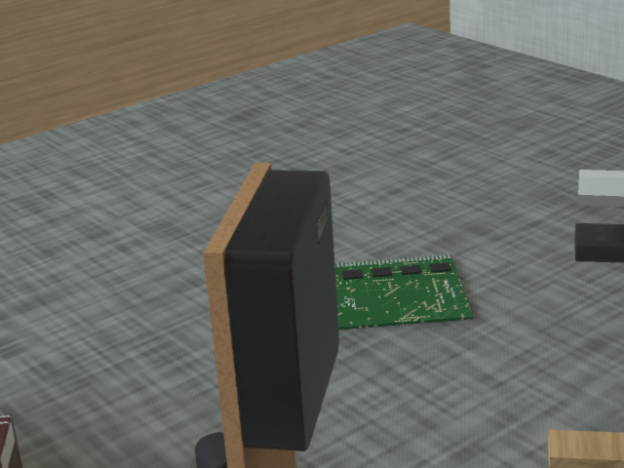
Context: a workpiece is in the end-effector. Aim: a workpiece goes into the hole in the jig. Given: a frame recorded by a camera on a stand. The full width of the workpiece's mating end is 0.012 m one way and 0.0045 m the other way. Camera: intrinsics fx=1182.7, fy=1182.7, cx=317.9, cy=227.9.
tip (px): (575, 241)
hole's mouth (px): (322, 222)
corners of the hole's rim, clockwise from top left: (326, 202), (327, 220), (318, 242), (317, 224)
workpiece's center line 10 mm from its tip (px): (618, 243)
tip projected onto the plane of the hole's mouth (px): (318, 234)
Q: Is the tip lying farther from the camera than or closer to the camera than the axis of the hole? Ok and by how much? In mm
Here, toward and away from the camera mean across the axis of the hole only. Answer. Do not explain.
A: closer, 4 mm
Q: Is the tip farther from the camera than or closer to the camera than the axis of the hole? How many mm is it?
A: closer, 4 mm
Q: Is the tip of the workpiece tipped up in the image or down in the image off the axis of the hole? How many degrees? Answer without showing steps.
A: 0°
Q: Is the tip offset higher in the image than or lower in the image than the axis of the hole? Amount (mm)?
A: lower, 3 mm
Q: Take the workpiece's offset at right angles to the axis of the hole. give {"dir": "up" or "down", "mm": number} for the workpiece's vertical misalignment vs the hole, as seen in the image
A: {"dir": "down", "mm": 3}
